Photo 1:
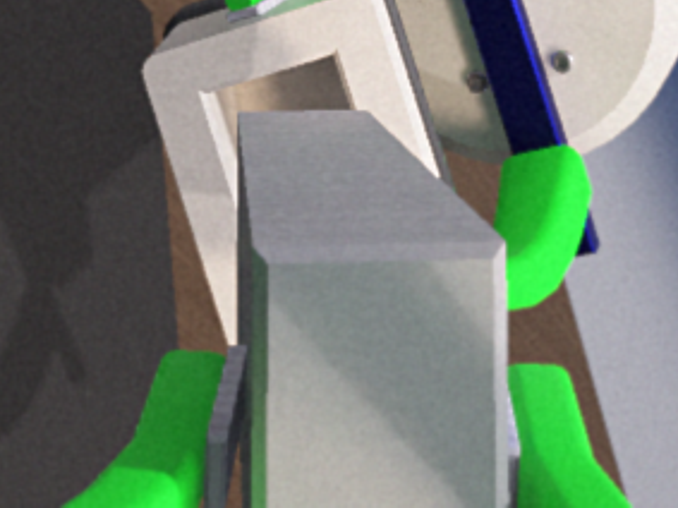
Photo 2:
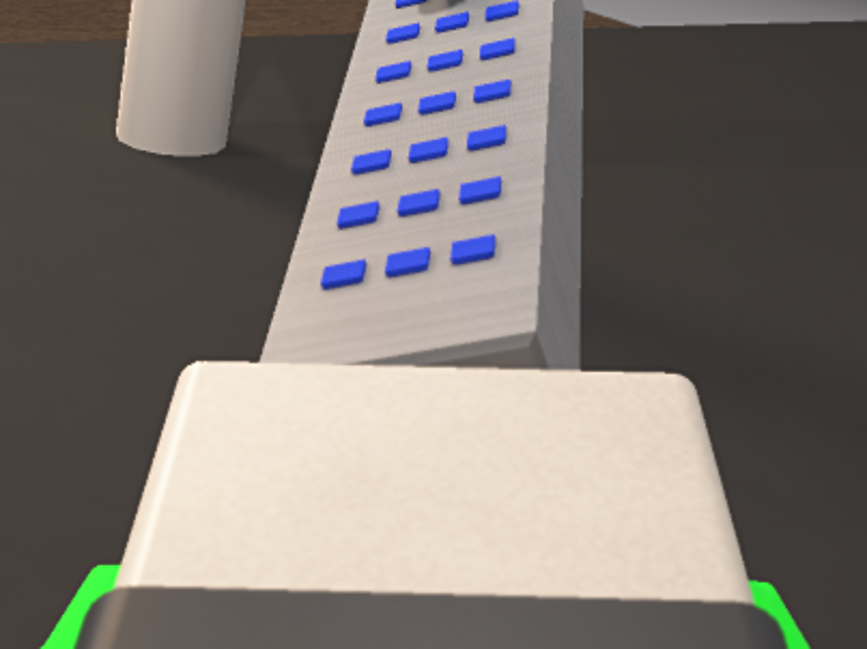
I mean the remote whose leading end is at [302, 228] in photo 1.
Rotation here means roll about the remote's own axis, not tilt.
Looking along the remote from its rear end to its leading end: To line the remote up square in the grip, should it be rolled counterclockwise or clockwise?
clockwise

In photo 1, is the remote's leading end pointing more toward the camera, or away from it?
away

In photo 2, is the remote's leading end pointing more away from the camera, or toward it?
toward

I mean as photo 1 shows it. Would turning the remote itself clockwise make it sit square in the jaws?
yes
